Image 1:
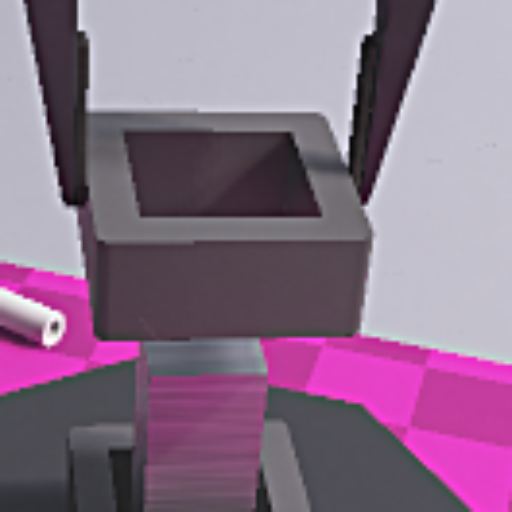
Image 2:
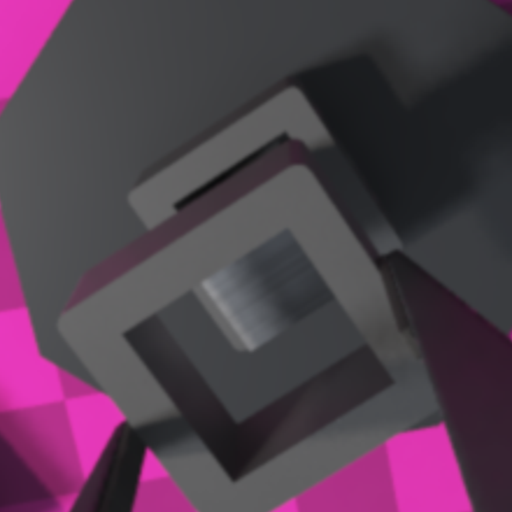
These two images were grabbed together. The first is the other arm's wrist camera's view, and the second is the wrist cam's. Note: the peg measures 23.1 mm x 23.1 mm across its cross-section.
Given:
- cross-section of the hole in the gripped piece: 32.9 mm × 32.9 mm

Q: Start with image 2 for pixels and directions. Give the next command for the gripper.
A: It's lined up and straight, so guide it straight on.
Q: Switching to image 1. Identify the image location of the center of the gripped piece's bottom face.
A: (212, 268)
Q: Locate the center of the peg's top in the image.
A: (202, 341)
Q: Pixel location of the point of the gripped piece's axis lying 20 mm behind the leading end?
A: (219, 176)
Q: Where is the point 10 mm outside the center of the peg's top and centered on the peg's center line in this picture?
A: (205, 299)
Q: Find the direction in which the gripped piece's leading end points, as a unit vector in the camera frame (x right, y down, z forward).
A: [-0.09, 0.79, 0.61]
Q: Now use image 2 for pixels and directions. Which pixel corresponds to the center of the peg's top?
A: (265, 278)
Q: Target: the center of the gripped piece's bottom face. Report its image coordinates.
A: (260, 311)
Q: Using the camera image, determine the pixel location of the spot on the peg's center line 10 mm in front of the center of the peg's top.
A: (265, 295)
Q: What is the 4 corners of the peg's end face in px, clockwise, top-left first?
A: (186, 263), (281, 202), (344, 292), (250, 351)
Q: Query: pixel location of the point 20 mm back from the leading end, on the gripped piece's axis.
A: (259, 356)
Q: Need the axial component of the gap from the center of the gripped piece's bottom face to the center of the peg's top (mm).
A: 17.0 mm
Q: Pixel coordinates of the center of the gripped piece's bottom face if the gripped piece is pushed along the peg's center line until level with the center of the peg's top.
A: (261, 280)
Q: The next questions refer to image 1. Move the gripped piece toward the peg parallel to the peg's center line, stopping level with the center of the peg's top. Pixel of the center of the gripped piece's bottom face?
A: (207, 341)
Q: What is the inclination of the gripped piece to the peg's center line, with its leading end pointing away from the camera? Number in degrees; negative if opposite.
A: 0
